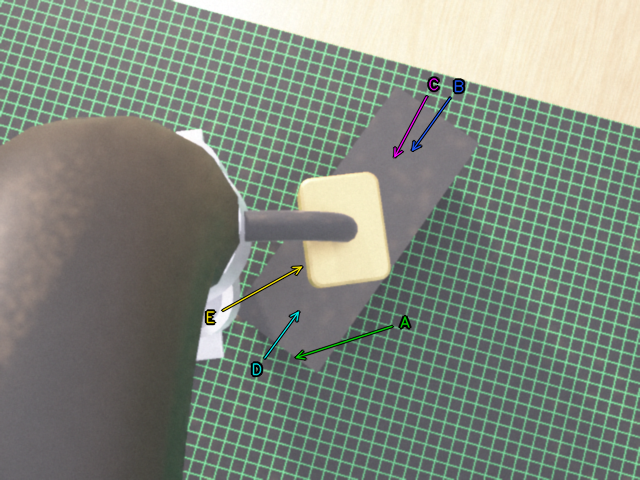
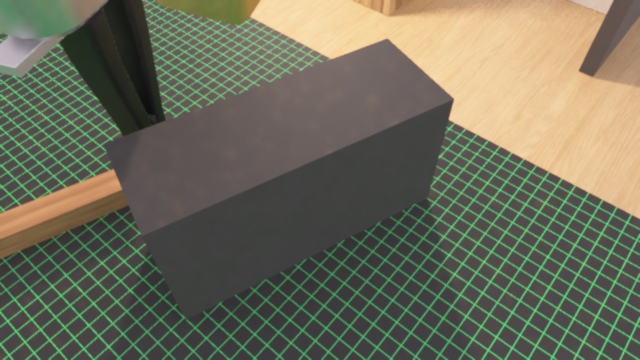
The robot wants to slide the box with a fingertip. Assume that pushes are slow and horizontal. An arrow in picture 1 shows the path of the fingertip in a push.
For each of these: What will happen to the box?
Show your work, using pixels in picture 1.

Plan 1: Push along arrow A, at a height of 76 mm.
Center of mass: (353, 234)
Path: (392, 326) to (296, 357)
Looking along the push, its line passes 72 mm left of the center of mass.
Pushing on the left turns it clockwise.
Answer: It slides, and turns clockwise by about 15° (seen from above).
